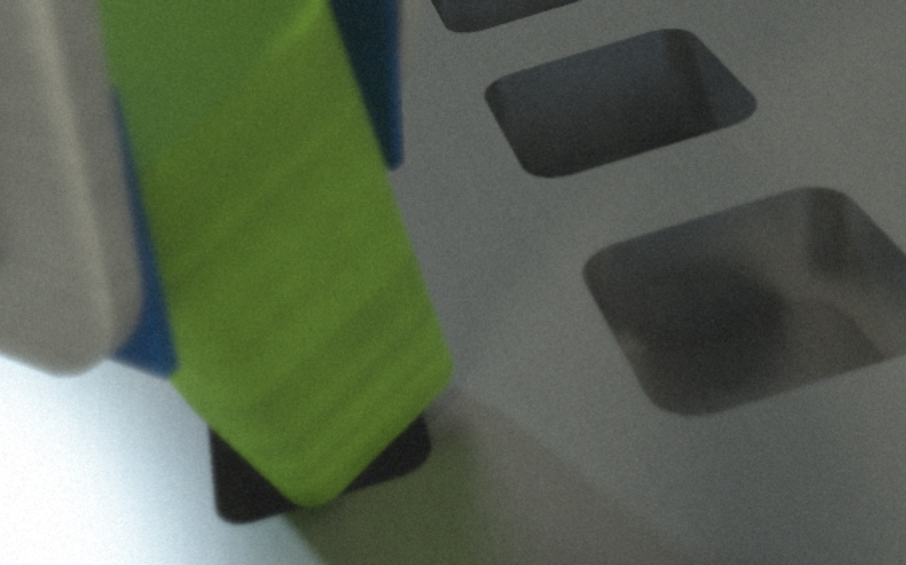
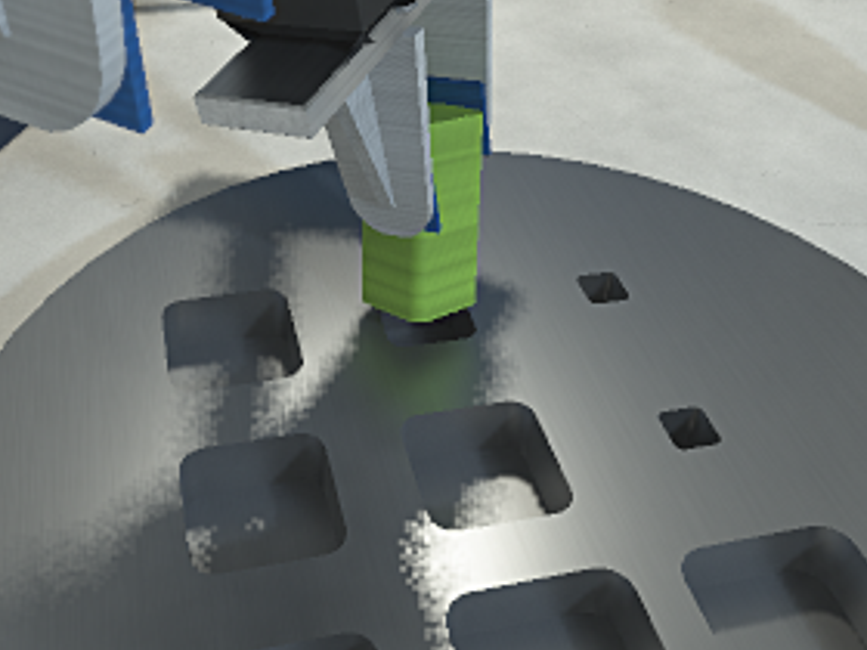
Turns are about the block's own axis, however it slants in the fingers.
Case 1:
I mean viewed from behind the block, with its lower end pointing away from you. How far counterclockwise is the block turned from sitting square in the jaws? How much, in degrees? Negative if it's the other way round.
-19
